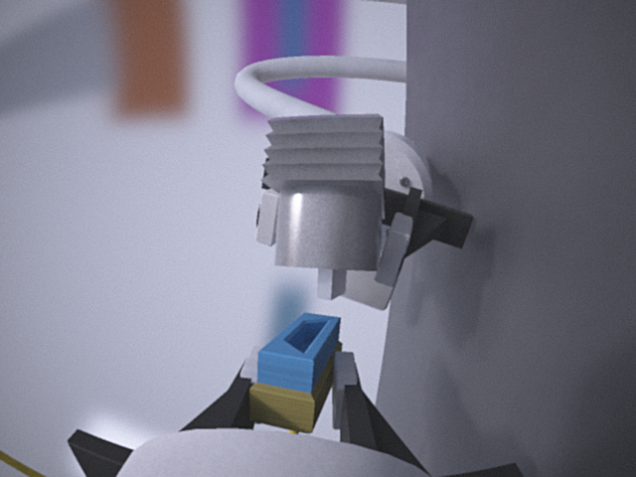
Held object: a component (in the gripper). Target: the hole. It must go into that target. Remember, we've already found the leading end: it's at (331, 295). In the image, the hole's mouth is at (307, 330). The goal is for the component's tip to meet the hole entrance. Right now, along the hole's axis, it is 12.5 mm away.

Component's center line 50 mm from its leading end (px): (339, 149)
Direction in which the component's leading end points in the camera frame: [-0.06, 0.99, -0.11]
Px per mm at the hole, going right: 3.0
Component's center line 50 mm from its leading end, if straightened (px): (344, 145)
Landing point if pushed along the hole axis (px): (328, 332)
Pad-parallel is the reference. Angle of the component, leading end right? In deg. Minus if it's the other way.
15
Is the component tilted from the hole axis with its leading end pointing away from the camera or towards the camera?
Towards
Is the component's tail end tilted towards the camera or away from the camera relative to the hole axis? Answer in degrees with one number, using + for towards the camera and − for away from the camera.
-6
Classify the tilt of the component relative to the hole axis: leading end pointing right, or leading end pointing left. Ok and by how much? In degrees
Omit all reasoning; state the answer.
Right, 2°
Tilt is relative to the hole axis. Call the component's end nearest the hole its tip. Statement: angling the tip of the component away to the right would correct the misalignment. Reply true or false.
false
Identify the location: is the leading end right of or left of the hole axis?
Right
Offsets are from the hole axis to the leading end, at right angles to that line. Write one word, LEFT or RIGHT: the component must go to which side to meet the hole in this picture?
LEFT
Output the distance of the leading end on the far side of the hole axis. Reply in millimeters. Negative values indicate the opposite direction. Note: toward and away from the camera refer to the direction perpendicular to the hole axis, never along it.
0.6
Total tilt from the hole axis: 6°
